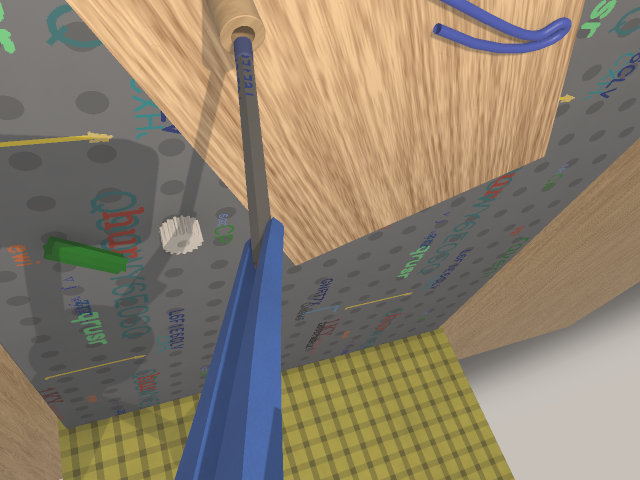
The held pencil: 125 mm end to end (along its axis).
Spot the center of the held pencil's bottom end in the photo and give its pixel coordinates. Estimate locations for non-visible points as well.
(242, 42)
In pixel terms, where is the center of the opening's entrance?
(243, 36)
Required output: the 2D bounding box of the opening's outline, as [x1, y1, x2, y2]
[231, 25, 254, 46]
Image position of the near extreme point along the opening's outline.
(239, 26)
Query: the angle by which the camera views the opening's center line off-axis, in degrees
40°
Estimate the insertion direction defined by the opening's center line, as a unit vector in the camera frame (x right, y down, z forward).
[-0.32, -0.83, 0.45]
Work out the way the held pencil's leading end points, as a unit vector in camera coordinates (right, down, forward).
[-0.14, -0.85, 0.50]
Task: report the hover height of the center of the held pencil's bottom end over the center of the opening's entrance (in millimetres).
3.6 mm
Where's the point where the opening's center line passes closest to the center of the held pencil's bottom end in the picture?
(245, 41)
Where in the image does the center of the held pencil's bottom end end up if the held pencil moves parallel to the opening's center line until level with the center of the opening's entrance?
(240, 37)
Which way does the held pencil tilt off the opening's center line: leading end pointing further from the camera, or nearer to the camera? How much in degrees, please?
further, 4°
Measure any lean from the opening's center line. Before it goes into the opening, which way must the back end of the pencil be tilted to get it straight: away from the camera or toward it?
The back end must be tilted 4° away from the camera.
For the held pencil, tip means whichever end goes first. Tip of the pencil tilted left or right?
Right
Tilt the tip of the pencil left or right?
Left
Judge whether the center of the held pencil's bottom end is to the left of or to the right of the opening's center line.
left
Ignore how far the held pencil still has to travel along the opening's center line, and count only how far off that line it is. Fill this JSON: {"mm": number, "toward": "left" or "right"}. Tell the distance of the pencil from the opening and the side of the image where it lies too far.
{"mm": 1.2, "toward": "left"}
